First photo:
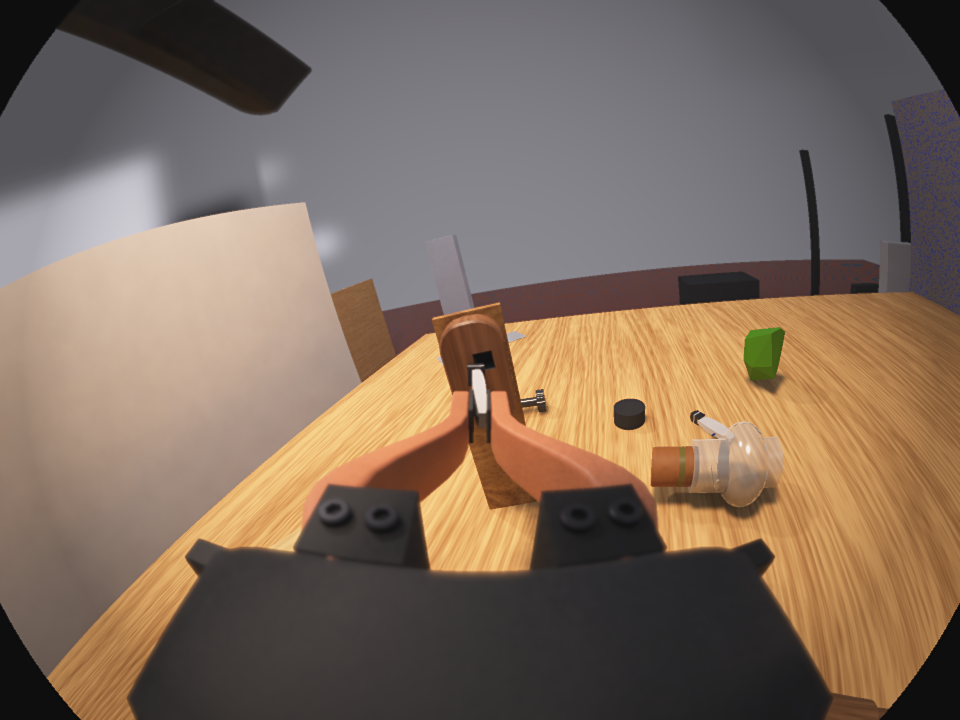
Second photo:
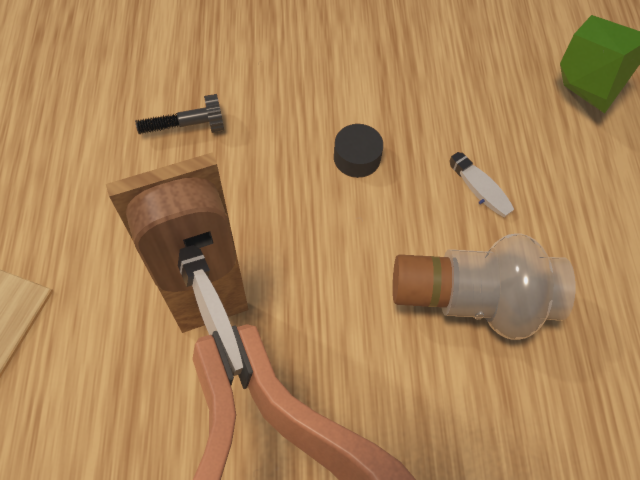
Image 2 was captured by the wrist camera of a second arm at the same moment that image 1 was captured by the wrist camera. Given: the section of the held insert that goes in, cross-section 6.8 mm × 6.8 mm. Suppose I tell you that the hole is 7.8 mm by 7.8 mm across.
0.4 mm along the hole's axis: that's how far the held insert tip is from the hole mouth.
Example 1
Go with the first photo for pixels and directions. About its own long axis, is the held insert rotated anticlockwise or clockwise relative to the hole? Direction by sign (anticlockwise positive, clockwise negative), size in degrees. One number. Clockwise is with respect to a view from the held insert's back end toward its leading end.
-13
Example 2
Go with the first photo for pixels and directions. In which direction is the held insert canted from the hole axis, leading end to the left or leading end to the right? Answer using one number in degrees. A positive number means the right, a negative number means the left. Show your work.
Leading end at (475, 368)
30 mm back along its center line: (479, 402)
If it were straight, that would be at (472, 401)
The difference has a component of 7.4 px to the right
At about 2.88 px/mm, that's 7.4 / 2.88 = 2.6 mm
Its back end leans asin(2.6 / 30) = 5° that way, so its leading end points to the left
Answer: -5
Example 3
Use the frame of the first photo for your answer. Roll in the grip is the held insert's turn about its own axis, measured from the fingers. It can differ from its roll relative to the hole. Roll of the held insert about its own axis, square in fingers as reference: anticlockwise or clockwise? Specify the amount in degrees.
0 degrees
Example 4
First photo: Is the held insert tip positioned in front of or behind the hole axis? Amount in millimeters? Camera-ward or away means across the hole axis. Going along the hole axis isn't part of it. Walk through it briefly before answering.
The first photo: leading end at (475, 368), hole at (483, 361)
The second photo: leading end at (186, 250), hole at (198, 241)
Let g be the gap along the axis, d the offset away from the first photo's camera, and s the offset to the right in the first photo
s ≈ -3.7 mm
In the first photo it looks 3.0 mm out along the axis: 0.36 g + 0.93 d + 0.03 s = 3.0
In the second photo it looks 1.4 mm out along the axis: 0.88 g + 0.45 d + 0.13 s = 1.4
Solving: g = 0.5 mm, d = 3.1 mm
Answer: 3.1 mm behind
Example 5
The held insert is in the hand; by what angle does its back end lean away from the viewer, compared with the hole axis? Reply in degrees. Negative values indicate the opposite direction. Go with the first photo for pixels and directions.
1
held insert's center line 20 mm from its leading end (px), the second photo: (210, 306)
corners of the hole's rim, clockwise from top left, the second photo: (184, 239), (209, 231), (212, 243), (188, 251)
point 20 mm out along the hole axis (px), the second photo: (218, 299)
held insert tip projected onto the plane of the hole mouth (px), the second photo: (185, 249)
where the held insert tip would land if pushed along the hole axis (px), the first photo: (475, 368)
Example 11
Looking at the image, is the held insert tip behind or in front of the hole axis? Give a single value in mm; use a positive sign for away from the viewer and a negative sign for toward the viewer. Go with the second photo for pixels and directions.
2.2
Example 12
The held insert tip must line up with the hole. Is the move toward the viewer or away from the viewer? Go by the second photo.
toward
